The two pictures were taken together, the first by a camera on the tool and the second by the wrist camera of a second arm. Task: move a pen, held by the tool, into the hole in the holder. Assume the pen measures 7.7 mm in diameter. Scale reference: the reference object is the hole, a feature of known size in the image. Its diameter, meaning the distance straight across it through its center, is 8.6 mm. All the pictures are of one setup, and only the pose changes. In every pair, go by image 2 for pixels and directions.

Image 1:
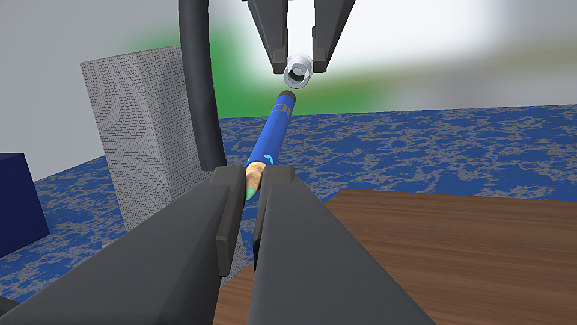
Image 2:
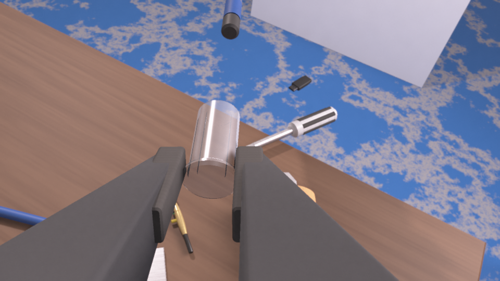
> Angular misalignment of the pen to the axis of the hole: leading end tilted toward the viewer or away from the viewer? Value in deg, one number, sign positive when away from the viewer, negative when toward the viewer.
0.1
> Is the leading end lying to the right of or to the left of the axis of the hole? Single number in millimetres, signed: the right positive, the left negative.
0.2
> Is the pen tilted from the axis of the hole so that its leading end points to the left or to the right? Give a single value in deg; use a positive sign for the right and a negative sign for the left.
0.1
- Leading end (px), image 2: (230, 32)
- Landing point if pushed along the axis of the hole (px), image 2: (219, 115)

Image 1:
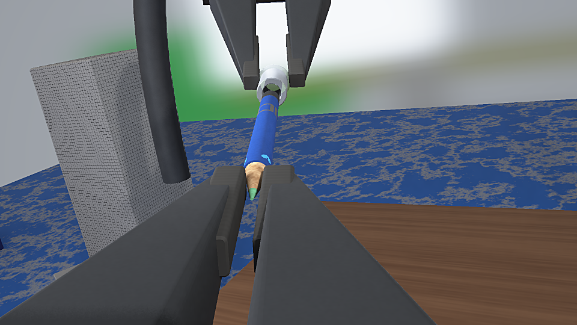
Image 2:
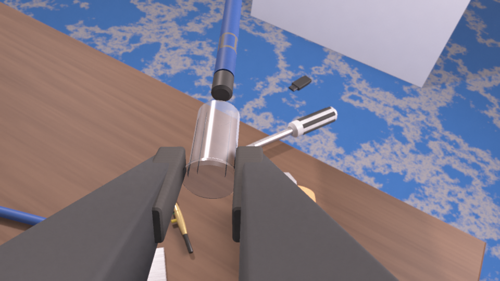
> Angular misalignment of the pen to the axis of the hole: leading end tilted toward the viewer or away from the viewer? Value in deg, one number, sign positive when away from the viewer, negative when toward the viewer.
0.0
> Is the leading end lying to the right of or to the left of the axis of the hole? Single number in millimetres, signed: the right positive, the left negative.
0.0
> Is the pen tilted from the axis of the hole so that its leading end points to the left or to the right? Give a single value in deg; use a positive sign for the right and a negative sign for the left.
0.0
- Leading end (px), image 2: (221, 95)
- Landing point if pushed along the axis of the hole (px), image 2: (218, 115)

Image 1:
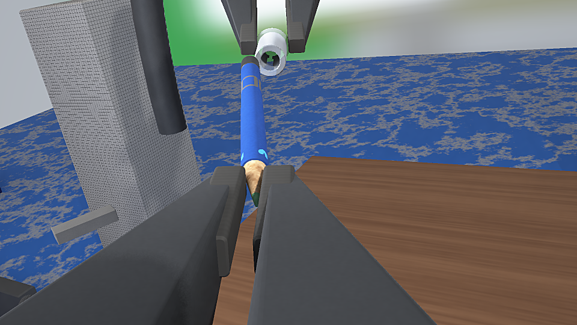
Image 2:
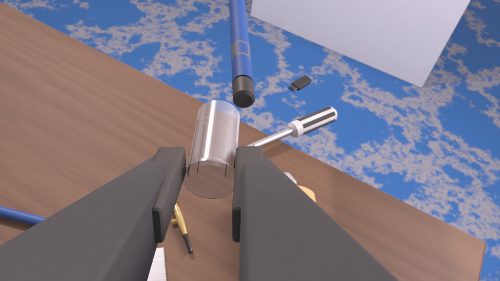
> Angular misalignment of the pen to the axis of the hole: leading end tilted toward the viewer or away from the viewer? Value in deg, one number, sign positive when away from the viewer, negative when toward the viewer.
-3.8
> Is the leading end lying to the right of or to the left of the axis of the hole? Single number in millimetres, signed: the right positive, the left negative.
8.0
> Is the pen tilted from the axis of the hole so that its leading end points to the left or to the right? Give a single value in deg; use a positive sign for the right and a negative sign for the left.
4.6
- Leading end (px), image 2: (244, 100)
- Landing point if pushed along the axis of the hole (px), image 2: (243, 114)

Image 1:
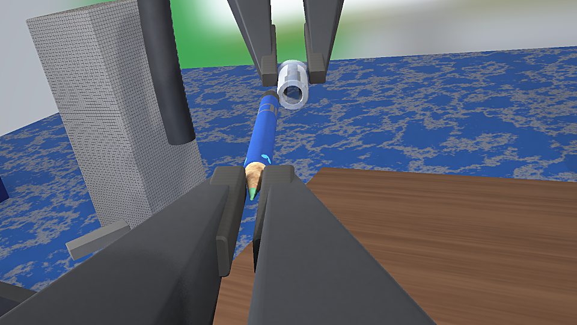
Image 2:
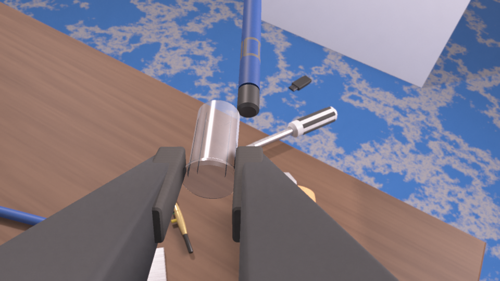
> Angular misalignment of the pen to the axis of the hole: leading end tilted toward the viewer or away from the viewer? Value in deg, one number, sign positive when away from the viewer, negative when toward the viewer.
6.2
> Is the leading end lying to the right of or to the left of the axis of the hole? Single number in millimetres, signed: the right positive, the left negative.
9.7
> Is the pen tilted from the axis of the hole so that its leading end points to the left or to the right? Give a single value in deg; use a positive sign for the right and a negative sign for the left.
0.9
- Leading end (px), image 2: (247, 112)
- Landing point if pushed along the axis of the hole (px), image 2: (247, 116)

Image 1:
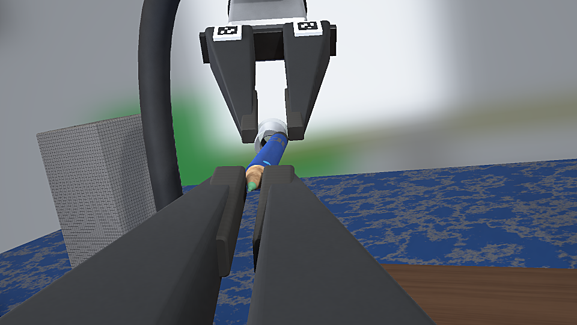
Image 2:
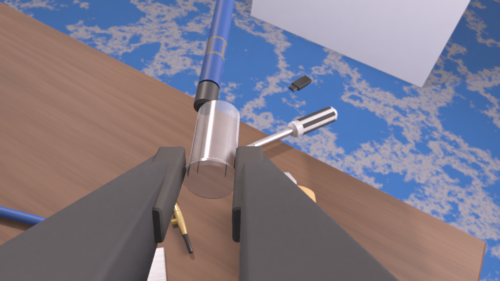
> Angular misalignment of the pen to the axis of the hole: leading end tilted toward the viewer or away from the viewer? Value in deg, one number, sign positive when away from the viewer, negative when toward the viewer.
4.3
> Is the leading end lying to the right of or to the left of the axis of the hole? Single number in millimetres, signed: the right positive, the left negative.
-5.1
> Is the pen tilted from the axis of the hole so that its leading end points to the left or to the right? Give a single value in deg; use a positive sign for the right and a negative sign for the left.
-1.2
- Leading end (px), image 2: (204, 109)
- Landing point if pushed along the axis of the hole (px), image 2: (204, 109)

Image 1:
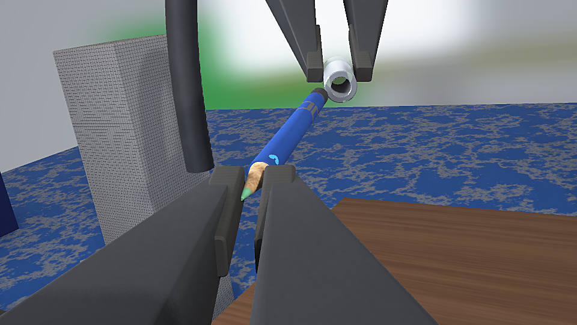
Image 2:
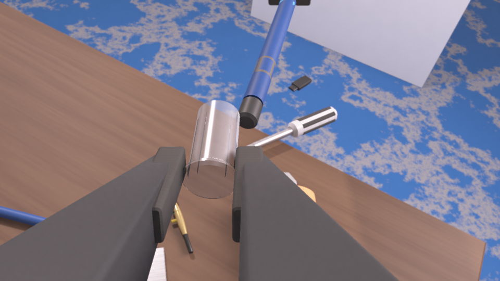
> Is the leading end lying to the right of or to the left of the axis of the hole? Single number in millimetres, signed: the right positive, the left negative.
9.4
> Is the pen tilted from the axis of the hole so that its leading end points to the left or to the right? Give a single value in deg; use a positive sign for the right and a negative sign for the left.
-10.9
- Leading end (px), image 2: (245, 122)
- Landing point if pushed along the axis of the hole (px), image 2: (245, 124)
